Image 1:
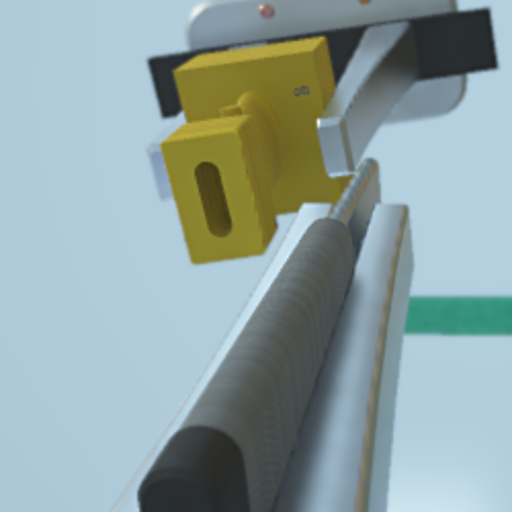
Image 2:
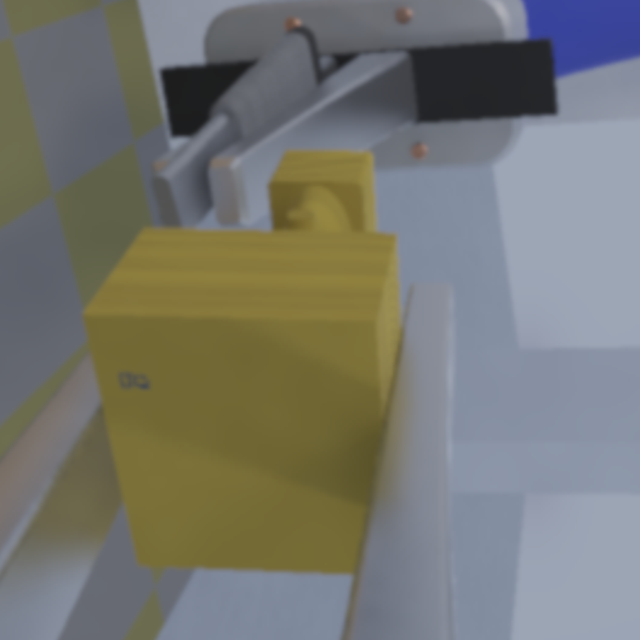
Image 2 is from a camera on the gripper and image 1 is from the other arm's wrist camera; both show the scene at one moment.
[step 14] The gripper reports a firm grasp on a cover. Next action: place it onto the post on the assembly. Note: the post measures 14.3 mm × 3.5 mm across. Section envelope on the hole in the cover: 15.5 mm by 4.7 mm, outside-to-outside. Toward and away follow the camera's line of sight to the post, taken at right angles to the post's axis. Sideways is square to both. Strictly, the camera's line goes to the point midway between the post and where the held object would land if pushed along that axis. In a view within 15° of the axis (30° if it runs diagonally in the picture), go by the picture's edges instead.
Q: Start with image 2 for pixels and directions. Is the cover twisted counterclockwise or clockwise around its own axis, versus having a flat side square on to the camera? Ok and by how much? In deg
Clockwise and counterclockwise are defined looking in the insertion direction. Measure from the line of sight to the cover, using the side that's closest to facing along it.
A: 21° counterclockwise
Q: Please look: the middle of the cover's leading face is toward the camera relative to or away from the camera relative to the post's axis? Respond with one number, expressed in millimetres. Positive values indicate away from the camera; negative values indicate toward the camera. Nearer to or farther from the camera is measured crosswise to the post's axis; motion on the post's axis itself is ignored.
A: -19.7
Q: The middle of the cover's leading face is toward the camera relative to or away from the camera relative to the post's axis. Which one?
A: toward
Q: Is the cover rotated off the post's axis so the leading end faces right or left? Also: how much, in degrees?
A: 5° left
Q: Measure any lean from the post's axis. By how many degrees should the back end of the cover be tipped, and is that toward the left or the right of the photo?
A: 5°, toward the left.
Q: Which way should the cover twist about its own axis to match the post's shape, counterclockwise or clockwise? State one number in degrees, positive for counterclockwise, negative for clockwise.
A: 7
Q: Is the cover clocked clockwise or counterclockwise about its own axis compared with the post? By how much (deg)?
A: 7° clockwise
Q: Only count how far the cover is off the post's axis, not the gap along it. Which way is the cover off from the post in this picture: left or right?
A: right
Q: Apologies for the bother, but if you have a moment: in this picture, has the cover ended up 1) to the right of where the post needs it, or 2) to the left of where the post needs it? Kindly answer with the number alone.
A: 1
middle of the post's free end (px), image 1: (371, 193)
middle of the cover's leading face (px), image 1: (213, 200)
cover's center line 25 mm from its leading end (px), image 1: (248, 155)
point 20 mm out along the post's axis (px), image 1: (391, 155)
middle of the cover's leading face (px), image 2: (333, 216)
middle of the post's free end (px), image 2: (168, 211)
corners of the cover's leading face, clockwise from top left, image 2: (283, 148), (372, 149), (380, 280), (296, 278)
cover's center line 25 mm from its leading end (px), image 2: (301, 305)
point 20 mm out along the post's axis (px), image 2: (111, 275)
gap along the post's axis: 0.9 mm
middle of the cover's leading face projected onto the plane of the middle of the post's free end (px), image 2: (335, 213)
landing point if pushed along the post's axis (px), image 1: (211, 202)
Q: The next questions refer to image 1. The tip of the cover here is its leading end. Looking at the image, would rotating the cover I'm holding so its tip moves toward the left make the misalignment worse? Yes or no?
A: No
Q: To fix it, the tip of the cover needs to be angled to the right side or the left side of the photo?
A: It needs to be angled to the left side.
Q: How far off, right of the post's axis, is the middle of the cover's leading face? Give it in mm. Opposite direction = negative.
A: -30.4
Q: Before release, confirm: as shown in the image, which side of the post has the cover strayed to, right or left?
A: Left
